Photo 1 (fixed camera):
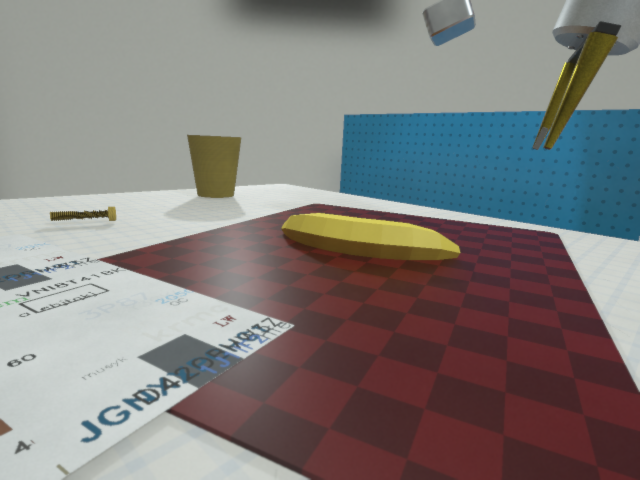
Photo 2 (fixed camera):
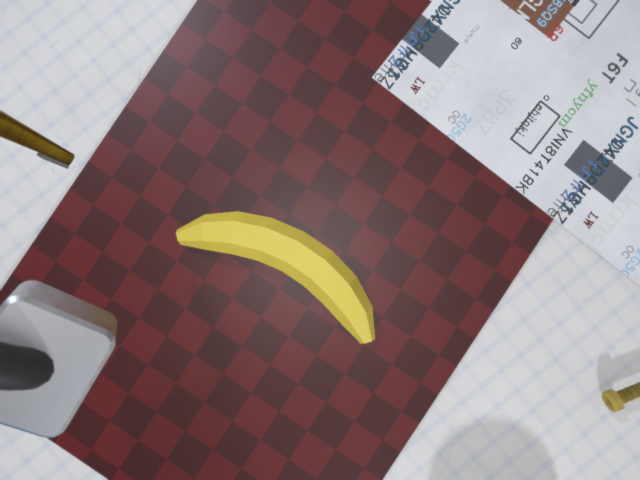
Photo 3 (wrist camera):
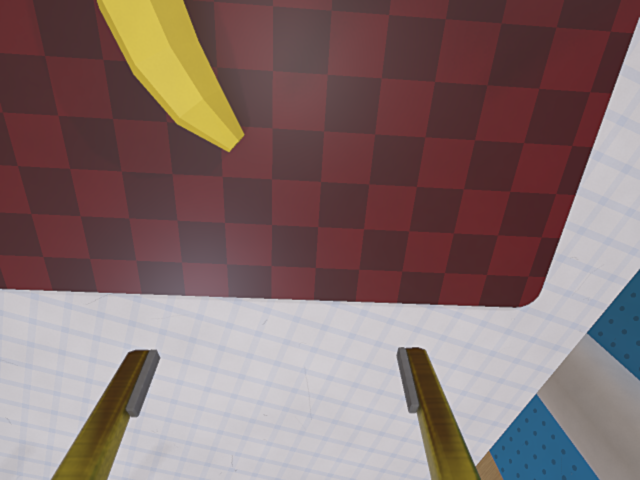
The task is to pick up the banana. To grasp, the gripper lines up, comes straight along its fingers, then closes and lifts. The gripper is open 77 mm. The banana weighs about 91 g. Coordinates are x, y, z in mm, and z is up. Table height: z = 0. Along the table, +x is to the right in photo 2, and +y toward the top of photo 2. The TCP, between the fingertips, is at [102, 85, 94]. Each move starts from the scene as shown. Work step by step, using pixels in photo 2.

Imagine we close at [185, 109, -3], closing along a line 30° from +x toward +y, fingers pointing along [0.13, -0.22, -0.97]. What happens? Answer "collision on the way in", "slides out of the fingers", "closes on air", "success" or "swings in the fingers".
Open fingertips: [170, 226] and [256, 176]
Their height above the table: -3 mm
Way in: a finger hits the table at [254, 172].
Answer: collision on the way in

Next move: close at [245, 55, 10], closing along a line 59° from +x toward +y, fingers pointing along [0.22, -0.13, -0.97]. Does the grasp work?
Open fingertips: [262, 315] and [315, 226]
Their height above the table: 10 mm
Way in: clear.
The fingers overlap it by 20 mm from their tips.
Width at the pads: 33 mm
Once gripped, the pads press on it head-on.
Weight: about 91 g
Center of mass: [288, 260]
The pads can hold that.
Answer: Yes

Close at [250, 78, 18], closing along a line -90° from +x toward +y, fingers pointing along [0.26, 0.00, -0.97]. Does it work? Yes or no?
Open fingertips: [296, 293] and [296, 188]
Their height above the table: 18 mm
Way in: clear.
The fingers overlap it by 12 mm from their tips.
They meet a corner or a slope.
That's too steep for friction to hold.
Answer: No

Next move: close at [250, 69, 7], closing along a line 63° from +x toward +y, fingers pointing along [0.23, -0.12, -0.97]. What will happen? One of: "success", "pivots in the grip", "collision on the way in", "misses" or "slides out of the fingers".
Open fingertips: [273, 297] and [319, 206]
Their height above the table: 7 mm
Way in: clear.
The fingers overlap it by 23 mm from their tips.
Width at the pads: 33 mm
Once gripped, the pads press on it head-on.
Weight: about 91 g
Center of mass: [288, 260]
The pads can hold that.
Answer: success
